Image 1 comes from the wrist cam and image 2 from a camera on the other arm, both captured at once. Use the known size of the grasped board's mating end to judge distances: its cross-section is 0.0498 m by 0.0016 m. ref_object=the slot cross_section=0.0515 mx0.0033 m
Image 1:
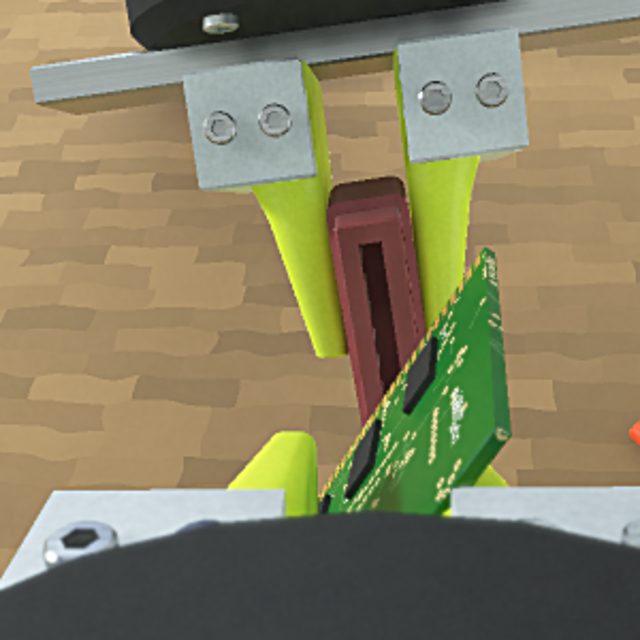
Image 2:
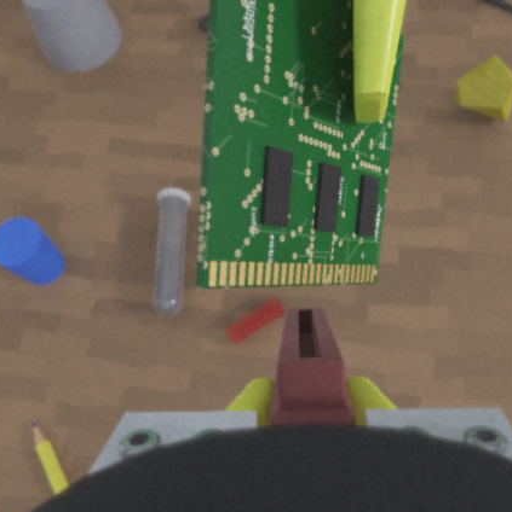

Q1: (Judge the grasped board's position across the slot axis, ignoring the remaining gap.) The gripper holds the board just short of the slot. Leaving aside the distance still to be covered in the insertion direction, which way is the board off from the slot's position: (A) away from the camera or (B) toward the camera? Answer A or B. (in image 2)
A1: B
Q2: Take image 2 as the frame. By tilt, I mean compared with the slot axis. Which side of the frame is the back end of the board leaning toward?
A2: Right
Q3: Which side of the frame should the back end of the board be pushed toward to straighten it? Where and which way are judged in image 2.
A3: Left
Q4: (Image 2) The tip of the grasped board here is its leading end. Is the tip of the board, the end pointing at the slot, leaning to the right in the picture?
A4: No
